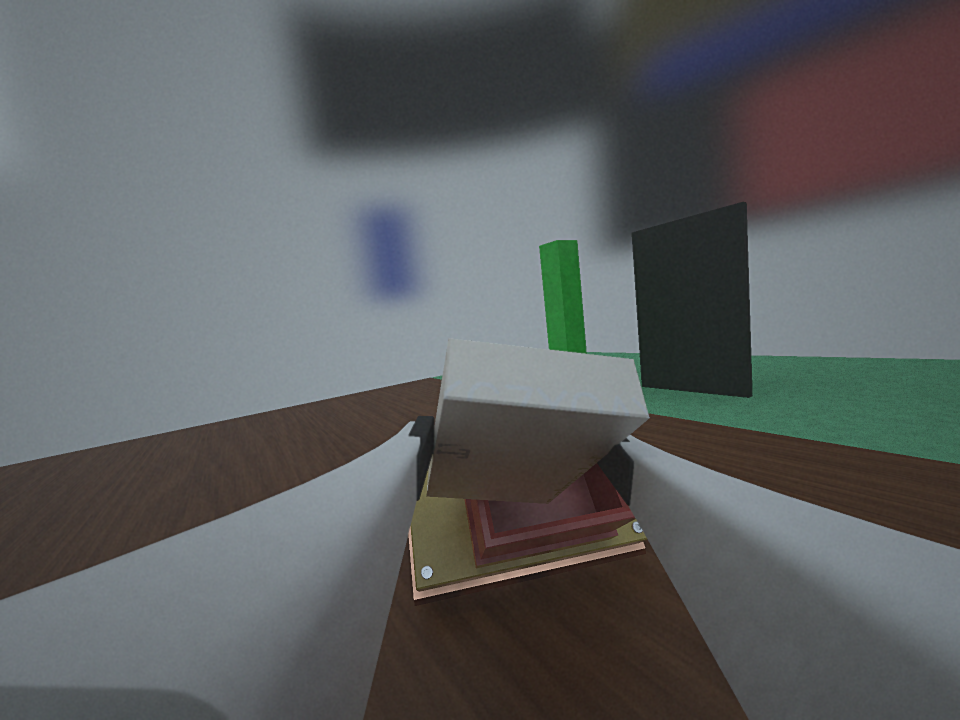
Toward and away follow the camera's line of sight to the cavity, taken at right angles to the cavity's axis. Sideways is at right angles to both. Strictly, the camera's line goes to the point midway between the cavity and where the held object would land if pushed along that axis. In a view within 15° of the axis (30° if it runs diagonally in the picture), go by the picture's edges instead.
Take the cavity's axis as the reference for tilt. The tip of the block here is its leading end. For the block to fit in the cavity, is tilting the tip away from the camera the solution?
Yes
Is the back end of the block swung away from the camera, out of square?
Yes
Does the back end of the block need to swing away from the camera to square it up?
No
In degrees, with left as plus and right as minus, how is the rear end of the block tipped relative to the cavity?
-5°
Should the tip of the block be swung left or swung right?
It should be swung right.
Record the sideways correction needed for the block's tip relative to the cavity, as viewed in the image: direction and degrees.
Right, 5°
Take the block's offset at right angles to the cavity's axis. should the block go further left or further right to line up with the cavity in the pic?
further right
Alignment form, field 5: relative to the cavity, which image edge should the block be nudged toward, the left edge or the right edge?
Right edge
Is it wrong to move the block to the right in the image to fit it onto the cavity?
No
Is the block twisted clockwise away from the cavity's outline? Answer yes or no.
Yes
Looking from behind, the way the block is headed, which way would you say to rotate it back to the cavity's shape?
Counterclockwise.
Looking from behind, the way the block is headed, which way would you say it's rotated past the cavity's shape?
Clockwise.
